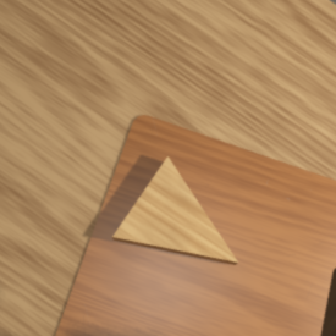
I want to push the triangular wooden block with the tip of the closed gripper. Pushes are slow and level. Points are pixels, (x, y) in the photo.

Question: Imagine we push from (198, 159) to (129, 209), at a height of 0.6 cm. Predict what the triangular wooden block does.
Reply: It slides, and turns counterclockwise by about 60° (seen from above).
